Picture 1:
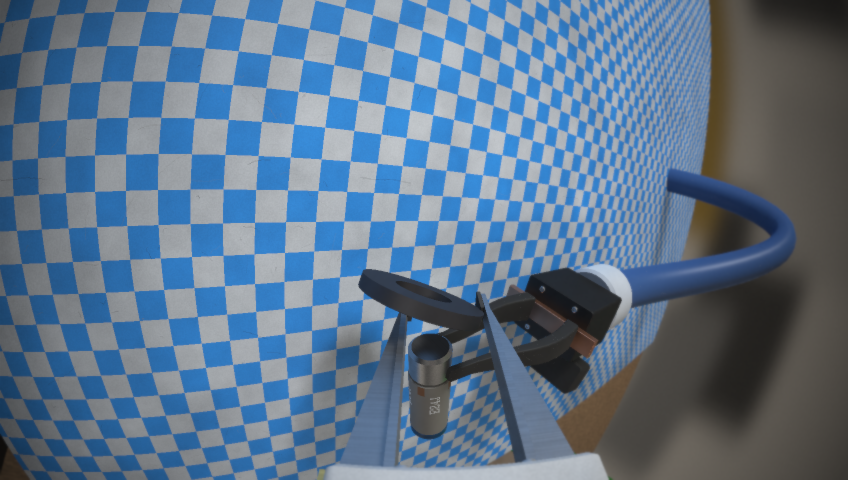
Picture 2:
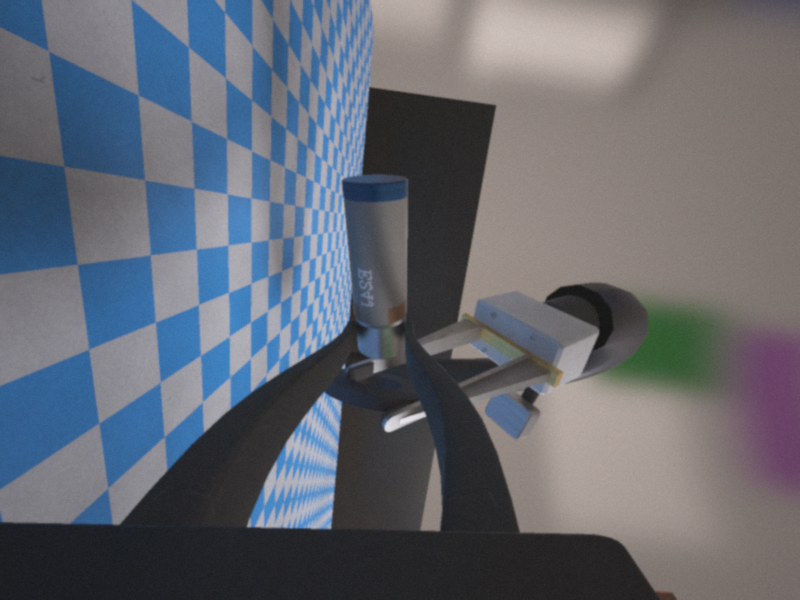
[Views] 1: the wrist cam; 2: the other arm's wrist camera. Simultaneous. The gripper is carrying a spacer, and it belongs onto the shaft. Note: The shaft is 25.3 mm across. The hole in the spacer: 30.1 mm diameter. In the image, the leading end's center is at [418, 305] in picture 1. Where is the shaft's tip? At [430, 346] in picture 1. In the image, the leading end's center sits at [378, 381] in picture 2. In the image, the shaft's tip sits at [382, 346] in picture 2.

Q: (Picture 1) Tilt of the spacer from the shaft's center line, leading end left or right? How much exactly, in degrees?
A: 19.7° left
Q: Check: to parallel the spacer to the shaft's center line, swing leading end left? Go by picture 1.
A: no
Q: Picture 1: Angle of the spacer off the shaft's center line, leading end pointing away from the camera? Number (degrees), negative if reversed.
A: -28.6
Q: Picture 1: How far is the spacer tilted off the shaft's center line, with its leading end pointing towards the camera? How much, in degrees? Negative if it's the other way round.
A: +28.6
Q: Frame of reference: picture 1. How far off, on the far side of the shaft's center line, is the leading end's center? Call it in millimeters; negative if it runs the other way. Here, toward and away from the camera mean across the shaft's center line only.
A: +0.3
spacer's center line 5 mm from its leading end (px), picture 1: [422, 295]
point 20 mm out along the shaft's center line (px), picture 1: [430, 320]
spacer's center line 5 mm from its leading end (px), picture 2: [376, 389]
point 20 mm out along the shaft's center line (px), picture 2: [383, 374]
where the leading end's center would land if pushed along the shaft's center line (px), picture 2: [375, 341]
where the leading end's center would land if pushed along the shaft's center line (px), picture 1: [419, 346]
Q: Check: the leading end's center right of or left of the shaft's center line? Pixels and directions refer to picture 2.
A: left
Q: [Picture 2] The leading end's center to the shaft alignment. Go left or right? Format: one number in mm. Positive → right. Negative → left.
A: +3.2
